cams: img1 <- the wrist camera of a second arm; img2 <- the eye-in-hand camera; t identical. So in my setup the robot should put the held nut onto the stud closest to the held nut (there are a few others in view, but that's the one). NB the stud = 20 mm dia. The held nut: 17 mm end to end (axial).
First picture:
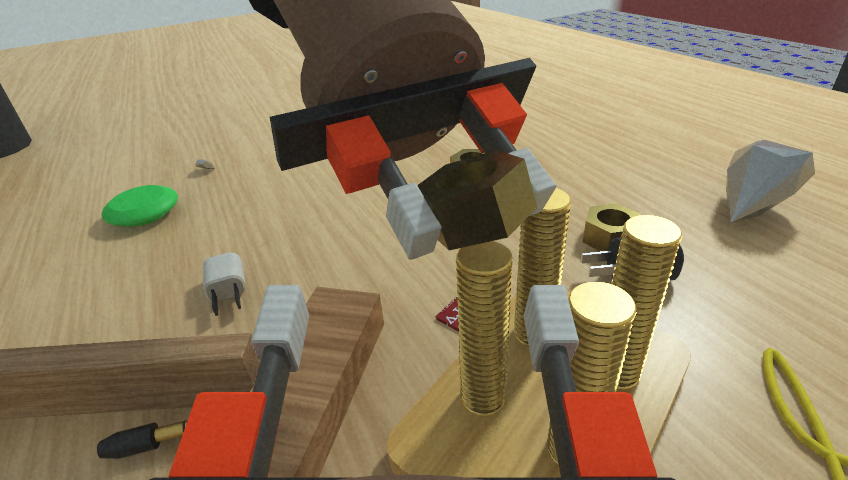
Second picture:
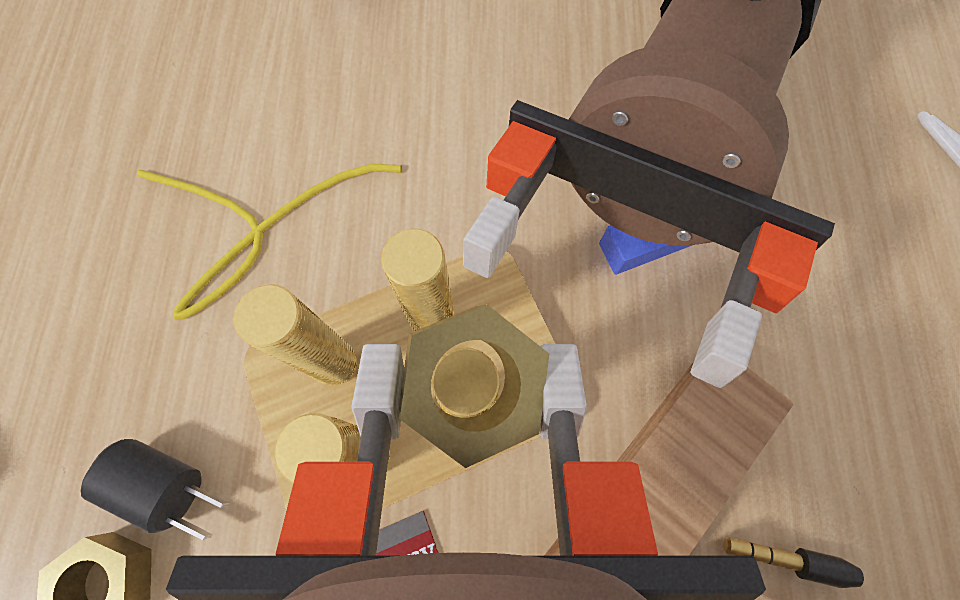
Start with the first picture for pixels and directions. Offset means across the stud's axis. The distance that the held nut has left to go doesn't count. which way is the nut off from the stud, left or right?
left
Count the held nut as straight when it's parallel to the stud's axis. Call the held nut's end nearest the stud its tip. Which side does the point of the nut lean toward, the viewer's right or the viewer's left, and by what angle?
The viewer's right, 16°
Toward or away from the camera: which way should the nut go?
Toward the camera
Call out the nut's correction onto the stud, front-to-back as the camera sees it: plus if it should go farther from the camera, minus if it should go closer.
-0.7 mm
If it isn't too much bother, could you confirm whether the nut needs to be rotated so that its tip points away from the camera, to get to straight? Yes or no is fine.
Yes
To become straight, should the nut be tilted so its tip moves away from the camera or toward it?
It should be tilted so its tip moves away from the camera.
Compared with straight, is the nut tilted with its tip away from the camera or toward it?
It's tilted with its tip toward the camera.
